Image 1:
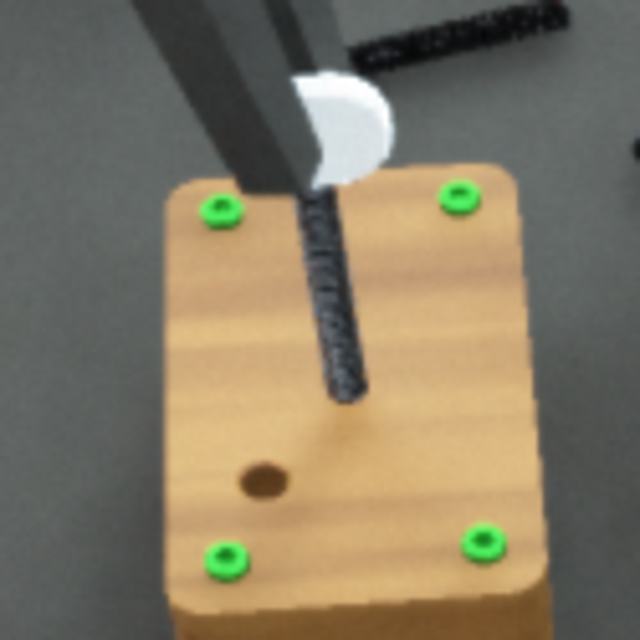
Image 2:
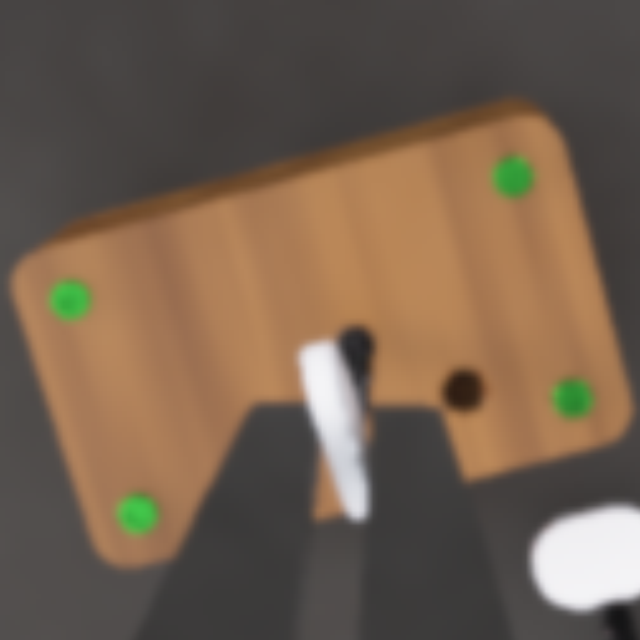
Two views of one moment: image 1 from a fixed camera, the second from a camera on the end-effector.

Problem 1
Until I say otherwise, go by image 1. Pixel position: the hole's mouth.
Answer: (264, 480)

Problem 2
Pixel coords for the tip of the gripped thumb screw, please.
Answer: (347, 391)

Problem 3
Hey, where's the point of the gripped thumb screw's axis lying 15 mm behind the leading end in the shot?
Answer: (327, 270)

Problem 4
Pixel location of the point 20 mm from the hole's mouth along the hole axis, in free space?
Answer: (238, 319)

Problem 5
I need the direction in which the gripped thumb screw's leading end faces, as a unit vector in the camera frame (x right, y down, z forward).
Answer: [0.00, 0.58, 0.81]

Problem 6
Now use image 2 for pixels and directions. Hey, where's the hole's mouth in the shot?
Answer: (464, 391)

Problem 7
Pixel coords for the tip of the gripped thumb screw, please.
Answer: (355, 342)

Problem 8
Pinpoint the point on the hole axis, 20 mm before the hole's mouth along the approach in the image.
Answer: (469, 444)

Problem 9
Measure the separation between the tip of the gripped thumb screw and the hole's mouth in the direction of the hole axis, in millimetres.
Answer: 1.7

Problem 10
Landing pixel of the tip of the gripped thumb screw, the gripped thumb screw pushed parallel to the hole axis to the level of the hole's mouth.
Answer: (356, 339)

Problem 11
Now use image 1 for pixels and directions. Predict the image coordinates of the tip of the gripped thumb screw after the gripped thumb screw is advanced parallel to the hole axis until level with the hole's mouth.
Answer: (349, 404)

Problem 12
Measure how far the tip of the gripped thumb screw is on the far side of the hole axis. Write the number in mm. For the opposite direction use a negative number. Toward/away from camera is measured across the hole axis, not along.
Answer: 8.2

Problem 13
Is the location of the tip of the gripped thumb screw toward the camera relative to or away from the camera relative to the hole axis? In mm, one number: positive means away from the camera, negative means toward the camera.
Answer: 8.2

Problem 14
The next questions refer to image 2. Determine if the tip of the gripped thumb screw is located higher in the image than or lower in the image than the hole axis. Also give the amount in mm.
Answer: 5.2 mm higher

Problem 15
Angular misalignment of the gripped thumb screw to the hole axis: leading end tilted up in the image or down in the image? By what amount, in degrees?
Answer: 1.5 deg up

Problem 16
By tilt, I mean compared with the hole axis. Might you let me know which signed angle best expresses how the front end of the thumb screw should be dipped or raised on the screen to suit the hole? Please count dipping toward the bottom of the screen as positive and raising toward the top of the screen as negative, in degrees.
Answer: +1.5°
